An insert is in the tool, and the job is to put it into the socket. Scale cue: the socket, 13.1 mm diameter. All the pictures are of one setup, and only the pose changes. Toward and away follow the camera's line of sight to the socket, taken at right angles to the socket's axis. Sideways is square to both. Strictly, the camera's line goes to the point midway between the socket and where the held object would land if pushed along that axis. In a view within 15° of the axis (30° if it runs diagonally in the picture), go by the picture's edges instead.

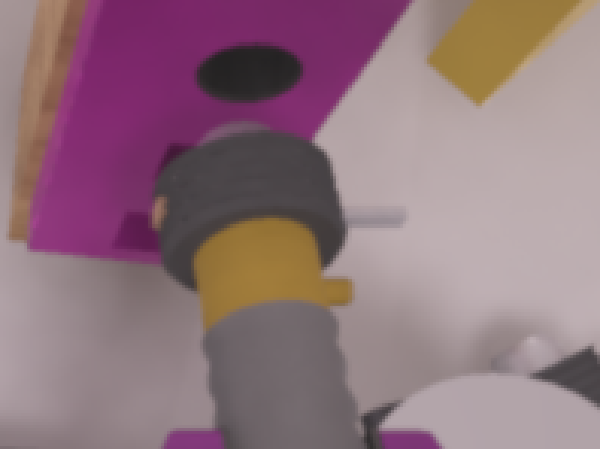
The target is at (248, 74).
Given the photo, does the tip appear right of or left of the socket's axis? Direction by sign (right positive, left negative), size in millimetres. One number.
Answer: -1.6
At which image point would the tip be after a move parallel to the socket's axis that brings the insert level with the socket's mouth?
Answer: (236, 74)
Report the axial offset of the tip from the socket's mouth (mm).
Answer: 11.9

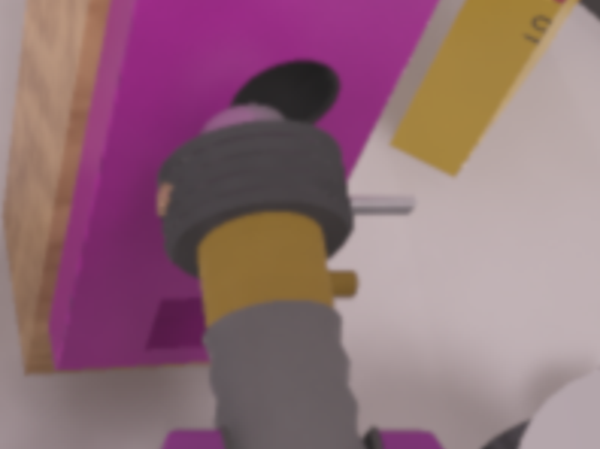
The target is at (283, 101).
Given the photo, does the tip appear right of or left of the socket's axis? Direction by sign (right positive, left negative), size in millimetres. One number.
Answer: -6.1
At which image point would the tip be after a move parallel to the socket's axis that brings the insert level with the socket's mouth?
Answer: (238, 118)
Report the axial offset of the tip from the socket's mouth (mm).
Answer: 2.2

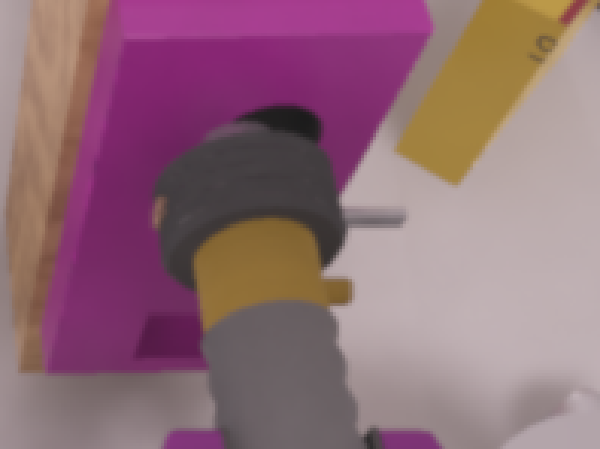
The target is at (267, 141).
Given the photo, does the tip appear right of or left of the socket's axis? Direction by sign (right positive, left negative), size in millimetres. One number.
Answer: -4.4
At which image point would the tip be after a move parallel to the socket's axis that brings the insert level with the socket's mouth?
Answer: (234, 147)
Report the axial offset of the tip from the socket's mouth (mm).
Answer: 0.3

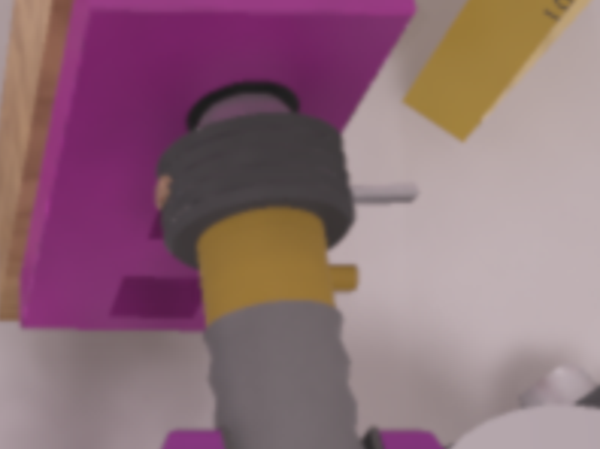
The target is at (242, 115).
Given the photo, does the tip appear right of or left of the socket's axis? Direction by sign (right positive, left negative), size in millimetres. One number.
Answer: 0.0
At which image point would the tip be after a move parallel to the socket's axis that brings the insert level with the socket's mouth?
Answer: (242, 115)
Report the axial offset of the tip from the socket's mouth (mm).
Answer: 0.4

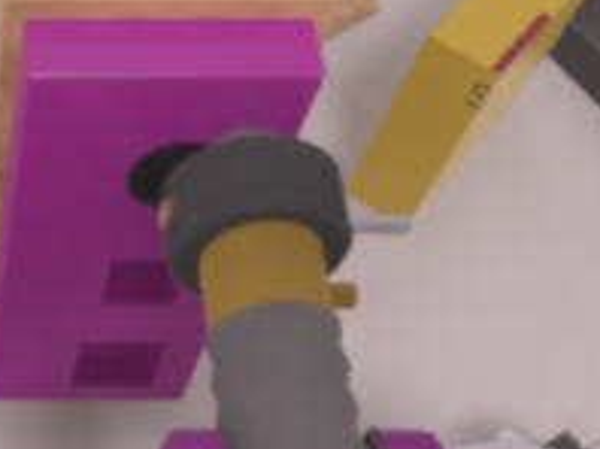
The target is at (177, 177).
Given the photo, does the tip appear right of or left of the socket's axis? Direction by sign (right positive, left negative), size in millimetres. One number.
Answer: 9.1
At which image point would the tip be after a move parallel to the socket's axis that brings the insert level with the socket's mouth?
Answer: (242, 152)
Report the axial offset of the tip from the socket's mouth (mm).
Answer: 0.3

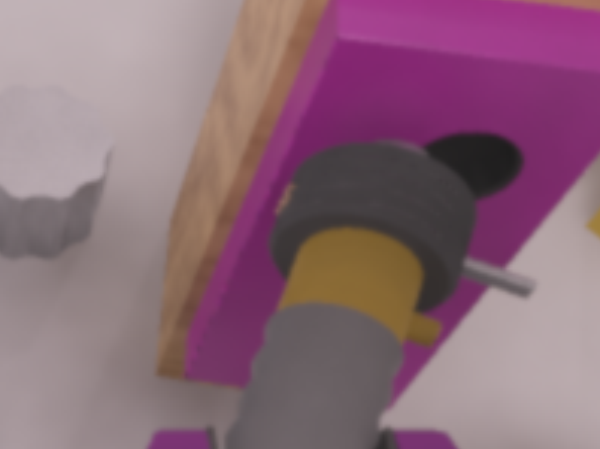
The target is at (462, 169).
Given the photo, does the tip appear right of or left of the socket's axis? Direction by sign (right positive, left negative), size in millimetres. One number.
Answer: -8.5
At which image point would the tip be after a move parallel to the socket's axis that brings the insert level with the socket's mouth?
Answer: (392, 159)
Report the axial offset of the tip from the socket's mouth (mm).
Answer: 1.7

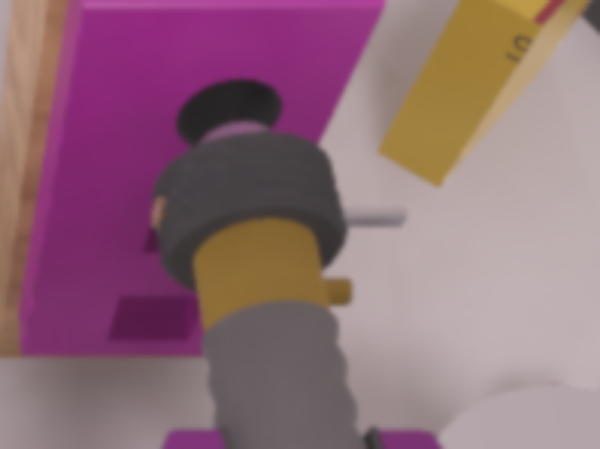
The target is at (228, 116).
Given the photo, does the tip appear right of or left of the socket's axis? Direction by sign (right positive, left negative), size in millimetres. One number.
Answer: 0.0
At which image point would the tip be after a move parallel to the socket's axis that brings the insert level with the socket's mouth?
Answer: (228, 116)
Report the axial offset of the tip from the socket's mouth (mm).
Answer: 6.0

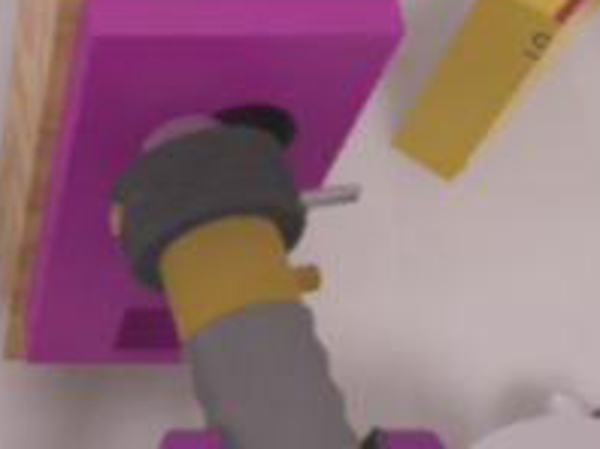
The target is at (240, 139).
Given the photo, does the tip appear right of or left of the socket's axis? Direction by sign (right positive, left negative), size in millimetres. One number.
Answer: -7.6
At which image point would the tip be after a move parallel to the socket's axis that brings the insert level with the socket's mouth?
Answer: (181, 136)
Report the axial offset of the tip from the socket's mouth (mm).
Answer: 1.0
